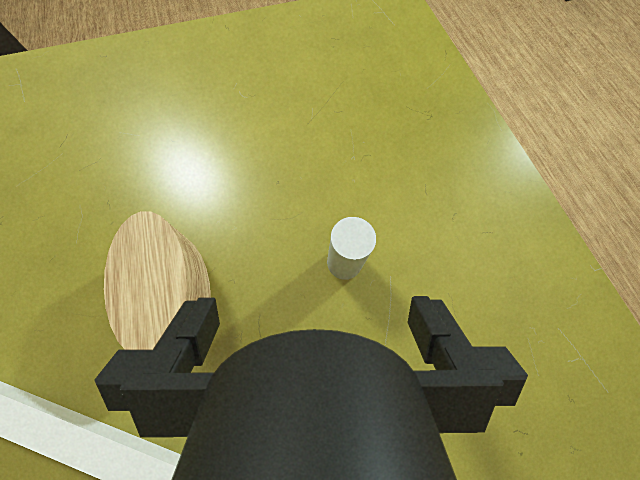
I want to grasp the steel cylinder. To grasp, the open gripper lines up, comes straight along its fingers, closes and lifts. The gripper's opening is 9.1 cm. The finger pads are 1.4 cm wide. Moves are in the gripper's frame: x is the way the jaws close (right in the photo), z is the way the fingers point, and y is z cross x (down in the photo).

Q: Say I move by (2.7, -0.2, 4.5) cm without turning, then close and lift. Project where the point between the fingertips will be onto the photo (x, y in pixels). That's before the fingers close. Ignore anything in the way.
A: (358, 261)

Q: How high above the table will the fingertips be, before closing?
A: 4.5 cm

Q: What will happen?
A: A finger catches its edge, and pushes it aside.
